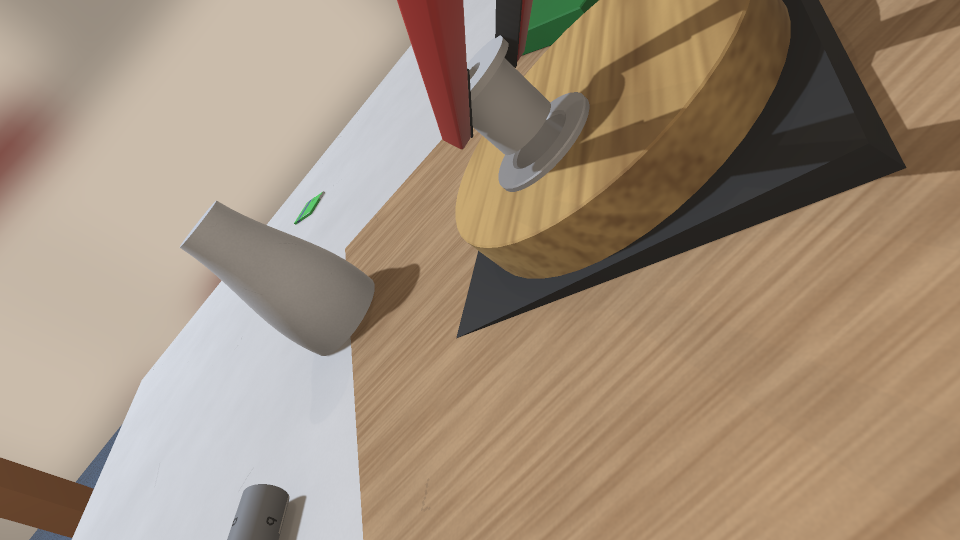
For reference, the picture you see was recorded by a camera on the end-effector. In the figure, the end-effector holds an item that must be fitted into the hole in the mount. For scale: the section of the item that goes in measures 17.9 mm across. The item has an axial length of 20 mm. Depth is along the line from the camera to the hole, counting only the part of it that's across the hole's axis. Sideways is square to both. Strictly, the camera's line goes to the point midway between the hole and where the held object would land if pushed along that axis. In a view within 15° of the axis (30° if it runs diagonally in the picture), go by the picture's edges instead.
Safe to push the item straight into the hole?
Yes. It's lined up and straight, so slide it straight in.
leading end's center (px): (525, 127)
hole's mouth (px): (538, 139)
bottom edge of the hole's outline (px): (515, 164)
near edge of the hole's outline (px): (547, 148)
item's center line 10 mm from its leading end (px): (498, 103)
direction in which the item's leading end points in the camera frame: [0.74, 0.52, 0.42]
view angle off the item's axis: 70.6°
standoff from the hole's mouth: 4.8 mm
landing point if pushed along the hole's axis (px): (538, 139)
